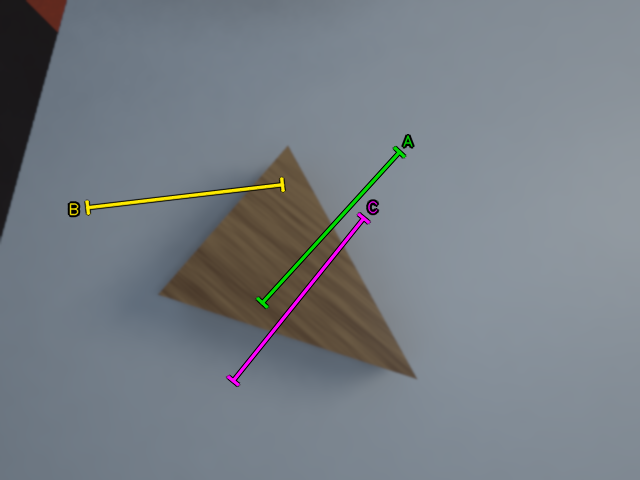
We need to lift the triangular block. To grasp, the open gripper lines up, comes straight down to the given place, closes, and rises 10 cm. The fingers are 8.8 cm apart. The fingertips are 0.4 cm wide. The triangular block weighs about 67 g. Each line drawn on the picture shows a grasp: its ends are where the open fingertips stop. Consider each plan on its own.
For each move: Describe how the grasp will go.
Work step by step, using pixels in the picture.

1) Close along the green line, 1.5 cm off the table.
Open fingertips: (262, 302) and (399, 152)
Way in: a finger hits the triangular block at (259, 308).
Answer: A finger hits the triangular block on the way in.

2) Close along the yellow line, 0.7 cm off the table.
Open fingertips: (87, 207) and (282, 184)
Way in: a finger hits the triangular block at (278, 164).
Answer: A finger hits the triangular block on the way in.
